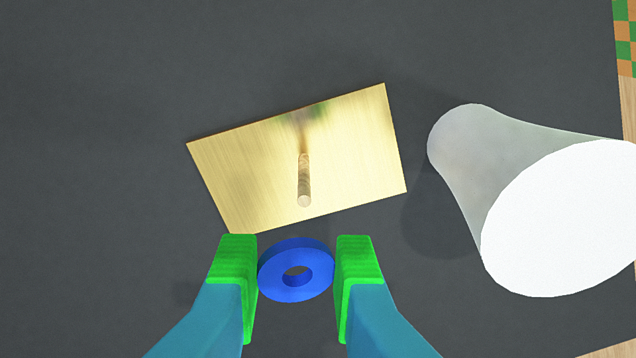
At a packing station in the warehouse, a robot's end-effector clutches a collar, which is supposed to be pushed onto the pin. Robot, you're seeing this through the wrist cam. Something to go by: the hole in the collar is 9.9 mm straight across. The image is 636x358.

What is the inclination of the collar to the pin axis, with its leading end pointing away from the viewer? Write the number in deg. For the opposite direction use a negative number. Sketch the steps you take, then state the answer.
Leading end at (295, 265)
10 mm back along its center line: (300, 289)
If it were straight, that would be at (294, 287)
The difference has a component of 3.5 px away from the viewer
At about 2.52 px/mm, that's 3.5 / 2.52 = 1.4 mm
Its rear end leans asin(1.4 / 10) = 8° that way, so its leading end points toward the viewer
Answer: -8
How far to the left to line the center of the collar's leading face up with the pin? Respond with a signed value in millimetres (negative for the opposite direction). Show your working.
Leading end at (295, 265), pin at (304, 201)
Gap along the axis ≈ 42.5 mm
Pushed straight on, it lands at (296, 201)
Its miss has a component of 7.4 px to the left
Scale that way ≈ 2.28 px/mm
Offset = 7.4 / 2.28 = 3.2 mm
Answer: -3.2
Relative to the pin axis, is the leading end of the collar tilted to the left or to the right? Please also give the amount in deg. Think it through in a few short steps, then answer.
Leading end at (295, 265)
10 mm back along its center line: (300, 289)
If it were straight, that would be at (294, 287)
The difference has a component of 5.3 px to the right
At about 3.3 px/mm, that's 5.3 / 3.3 = 1.6 mm
Its rear end leans asin(1.6 / 10) = 9° that way, so its leading end points to the left
Answer: left, 9°
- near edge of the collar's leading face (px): (296, 236)
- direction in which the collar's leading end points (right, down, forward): [-0.20, -0.55, 0.81]
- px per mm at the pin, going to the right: 2.3
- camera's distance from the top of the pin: 15.2 cm
